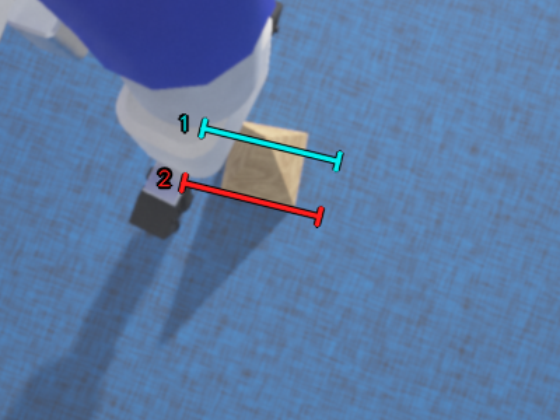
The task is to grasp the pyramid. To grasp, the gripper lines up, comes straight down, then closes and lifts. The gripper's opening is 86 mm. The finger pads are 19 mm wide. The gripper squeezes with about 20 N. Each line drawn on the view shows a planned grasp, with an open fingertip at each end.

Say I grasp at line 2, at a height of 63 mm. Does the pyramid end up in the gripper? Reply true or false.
false
